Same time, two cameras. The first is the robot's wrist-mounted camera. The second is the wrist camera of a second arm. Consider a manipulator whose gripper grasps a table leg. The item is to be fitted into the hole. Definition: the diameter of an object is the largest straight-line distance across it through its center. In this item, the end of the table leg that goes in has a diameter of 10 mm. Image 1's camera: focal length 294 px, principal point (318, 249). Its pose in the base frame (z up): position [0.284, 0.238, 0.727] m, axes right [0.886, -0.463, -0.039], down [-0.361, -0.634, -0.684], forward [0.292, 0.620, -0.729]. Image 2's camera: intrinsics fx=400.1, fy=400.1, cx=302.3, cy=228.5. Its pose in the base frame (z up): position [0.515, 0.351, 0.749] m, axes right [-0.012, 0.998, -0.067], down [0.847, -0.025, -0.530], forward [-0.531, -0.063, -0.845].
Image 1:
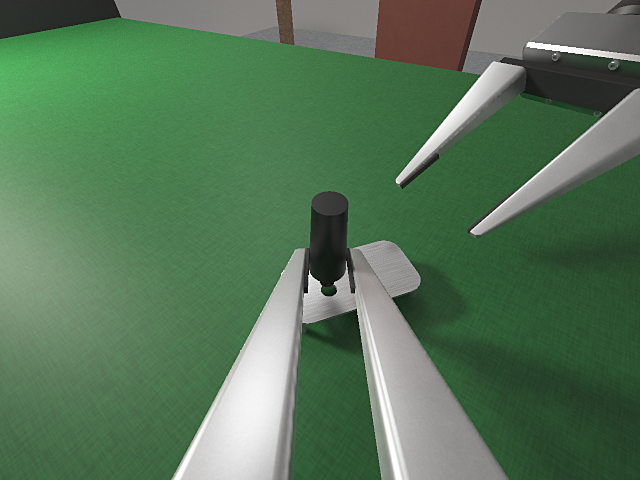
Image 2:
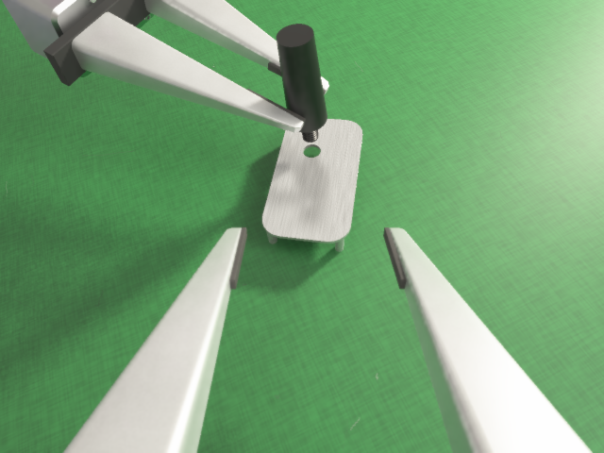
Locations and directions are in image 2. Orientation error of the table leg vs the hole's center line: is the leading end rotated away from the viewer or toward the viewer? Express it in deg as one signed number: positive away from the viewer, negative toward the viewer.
0.5
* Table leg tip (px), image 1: (326, 281)
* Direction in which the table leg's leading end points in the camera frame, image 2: [0.13, 0.52, 0.85]
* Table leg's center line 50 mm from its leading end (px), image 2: (299, 66)
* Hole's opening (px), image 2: (311, 151)
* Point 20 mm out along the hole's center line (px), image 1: (328, 271)
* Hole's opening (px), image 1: (329, 289)

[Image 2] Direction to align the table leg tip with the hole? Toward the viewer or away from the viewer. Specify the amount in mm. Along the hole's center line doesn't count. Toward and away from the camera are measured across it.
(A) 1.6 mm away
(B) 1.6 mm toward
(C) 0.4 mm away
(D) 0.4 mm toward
B

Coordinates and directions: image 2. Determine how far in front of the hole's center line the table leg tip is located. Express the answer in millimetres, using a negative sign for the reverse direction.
-1.6

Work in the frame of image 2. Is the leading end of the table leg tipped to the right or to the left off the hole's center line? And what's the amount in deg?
Right, 3.5°

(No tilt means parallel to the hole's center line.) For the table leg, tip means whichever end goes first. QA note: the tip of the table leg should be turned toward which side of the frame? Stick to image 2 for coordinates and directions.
Left
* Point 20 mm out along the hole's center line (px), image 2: (310, 127)
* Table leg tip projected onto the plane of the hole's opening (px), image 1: (327, 290)
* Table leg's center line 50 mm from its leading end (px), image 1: (328, 227)
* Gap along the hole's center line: 10.5 mm
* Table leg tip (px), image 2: (310, 137)
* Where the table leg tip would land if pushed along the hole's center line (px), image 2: (311, 149)
